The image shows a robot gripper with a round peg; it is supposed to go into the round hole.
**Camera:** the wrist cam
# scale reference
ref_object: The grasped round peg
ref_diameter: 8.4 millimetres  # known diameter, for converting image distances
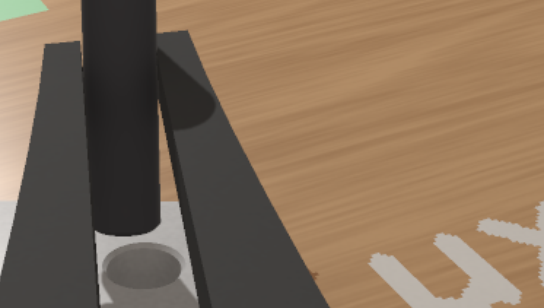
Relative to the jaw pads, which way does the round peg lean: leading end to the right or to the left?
Left
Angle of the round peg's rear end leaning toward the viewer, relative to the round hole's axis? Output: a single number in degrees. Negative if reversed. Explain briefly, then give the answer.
If it were straight, the round peg would be seen about 58° from end-on
It's seen about 73° from end-on
Its rear end leans 73 - 58 = 15° away from the viewer, so its leading end points toward the viewer
=> -15
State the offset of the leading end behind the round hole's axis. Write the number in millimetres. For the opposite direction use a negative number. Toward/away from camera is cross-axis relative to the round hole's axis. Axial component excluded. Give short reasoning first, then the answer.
Leading end at [124, 226], round hole at [143, 265]
Gap along the axis ≈ 3.8 mm
Pushed straight in, it lands at [125, 254]
Its miss has a component of 10.9 px away from the viewer
Scale that way ≈ 4.77 px/mm
Offset = 10.9 / 4.77 = 2.3 mm
=> 2.3
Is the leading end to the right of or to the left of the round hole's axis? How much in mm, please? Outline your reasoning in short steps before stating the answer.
Leading end at [124, 226], round hole at [143, 265]
Gap along the axis ≈ 3.8 mm
Pushed straight in, it lands at [125, 254]
Its miss has a component of 17.4 px to the left
Scale that way ≈ 8.58 px/mm
Offset = 17.4 / 8.58 = 2.0 mm
=> 2.0 mm left
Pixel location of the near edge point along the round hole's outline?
[145, 286]
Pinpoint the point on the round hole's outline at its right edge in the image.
[181, 263]
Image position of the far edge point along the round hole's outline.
[142, 244]
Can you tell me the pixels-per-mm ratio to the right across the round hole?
8.7
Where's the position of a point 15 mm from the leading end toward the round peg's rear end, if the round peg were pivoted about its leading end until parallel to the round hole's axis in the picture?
[118, 111]
